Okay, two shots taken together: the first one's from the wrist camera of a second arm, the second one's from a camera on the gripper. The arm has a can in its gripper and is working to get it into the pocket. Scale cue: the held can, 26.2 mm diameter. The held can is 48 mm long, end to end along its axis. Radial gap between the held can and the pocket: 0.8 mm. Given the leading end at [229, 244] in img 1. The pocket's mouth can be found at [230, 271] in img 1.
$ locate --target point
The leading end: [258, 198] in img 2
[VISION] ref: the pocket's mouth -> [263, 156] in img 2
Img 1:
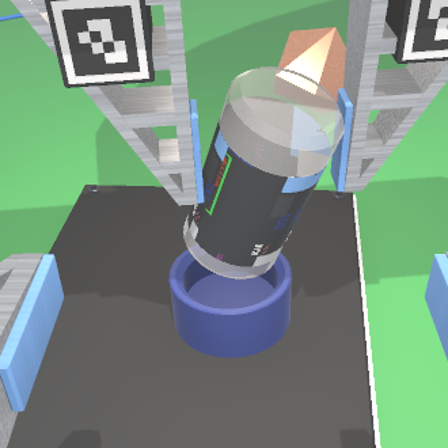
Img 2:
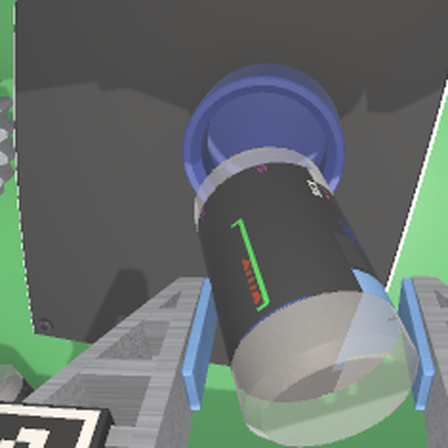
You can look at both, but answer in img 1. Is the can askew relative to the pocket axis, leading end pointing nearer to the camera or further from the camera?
Further

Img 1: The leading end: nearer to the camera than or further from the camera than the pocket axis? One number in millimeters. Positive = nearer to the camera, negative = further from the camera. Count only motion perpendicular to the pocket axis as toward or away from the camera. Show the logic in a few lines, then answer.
Img 1: leading end at [229, 244], pocket at [230, 271]
Img 2: leading end at [258, 198], pocket at [263, 156]
Let g be the gap along the axis, d the offset away from img 1's camera, and s the offset to the right in img 1
s ≈ 0.1 mm
In img 1 it looks 7.5 mm out along the axis: 0.78 g + 0.63 d = 7.5
In img 2 it looks 8.4 mm out along the axis: 0.33 g - 0.93 d - 0.17 s = 8.4
Solving: g = 13.2 mm, d = -4.4 mm
Final answer: 4.4

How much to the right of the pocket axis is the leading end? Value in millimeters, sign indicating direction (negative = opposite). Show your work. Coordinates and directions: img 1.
Leading end at [229, 244], pocket at [230, 271]
Gap along the axis ≈ 13.2 mm
Pushed straight in, it lands at [231, 281]
Its miss has a component of 0.5 px to the right
Scale that way ≈ 3.5 px/mm
Offset = 0.5 / 3.5 = 0.1 mm
Final answer: 0.1
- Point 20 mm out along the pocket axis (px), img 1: [227, 214]
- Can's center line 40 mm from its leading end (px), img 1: [278, 129]
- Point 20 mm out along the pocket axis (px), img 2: [255, 192]
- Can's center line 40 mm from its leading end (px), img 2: [321, 360]
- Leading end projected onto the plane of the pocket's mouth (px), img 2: [263, 174]

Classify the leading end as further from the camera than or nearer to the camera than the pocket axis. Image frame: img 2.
Further

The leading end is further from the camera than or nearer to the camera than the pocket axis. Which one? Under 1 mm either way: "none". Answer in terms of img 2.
Further
